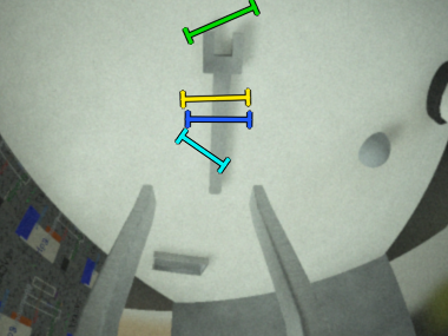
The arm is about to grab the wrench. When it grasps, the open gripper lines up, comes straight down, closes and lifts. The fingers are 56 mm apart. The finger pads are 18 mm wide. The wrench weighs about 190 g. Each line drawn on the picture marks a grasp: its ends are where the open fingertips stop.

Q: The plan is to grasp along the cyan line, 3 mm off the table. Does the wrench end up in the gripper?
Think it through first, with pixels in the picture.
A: Open fingertips: (181, 136) and (223, 165)
Way in: a finger hits the wrench at (223, 169).
Answer: No.
